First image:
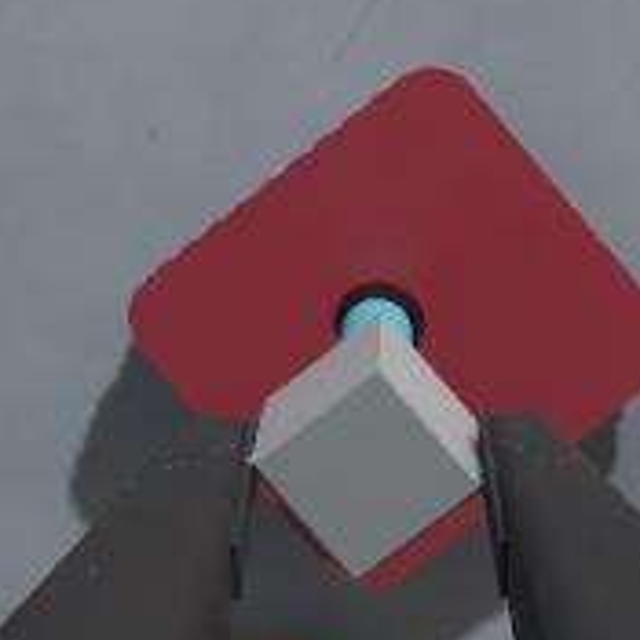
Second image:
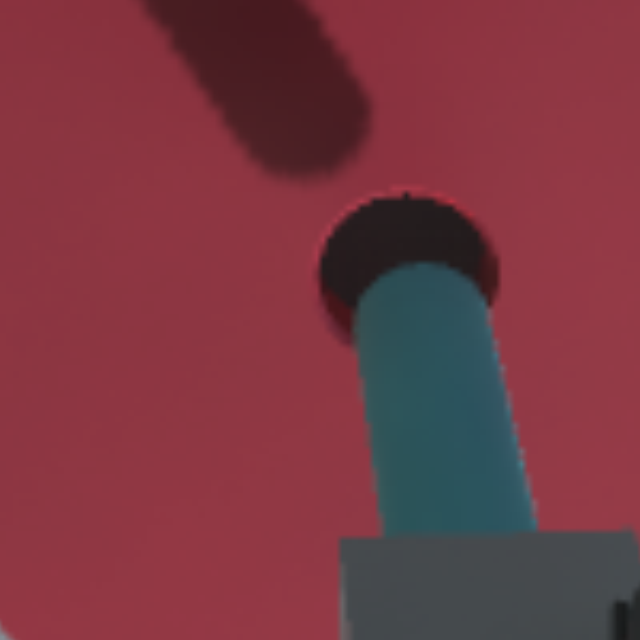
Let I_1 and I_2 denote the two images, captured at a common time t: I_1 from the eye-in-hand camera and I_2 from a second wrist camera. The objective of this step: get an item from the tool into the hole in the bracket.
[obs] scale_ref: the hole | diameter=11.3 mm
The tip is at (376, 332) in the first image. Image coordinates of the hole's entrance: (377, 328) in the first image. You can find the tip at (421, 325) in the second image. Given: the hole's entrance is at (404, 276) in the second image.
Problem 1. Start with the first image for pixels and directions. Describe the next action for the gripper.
It's lined up and straight, so slide it straight in.
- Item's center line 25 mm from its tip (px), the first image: (373, 375)
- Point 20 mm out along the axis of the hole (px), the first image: (375, 360)
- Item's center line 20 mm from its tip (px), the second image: (448, 469)
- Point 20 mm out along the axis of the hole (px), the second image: (428, 411)
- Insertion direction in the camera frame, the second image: [-0.12, -0.30, 0.94]
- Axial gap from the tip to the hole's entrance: 6.7 mm
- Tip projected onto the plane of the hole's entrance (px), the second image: (413, 283)
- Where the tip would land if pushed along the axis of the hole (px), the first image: (377, 323)

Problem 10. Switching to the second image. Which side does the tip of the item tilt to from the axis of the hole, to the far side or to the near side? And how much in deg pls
0 deg
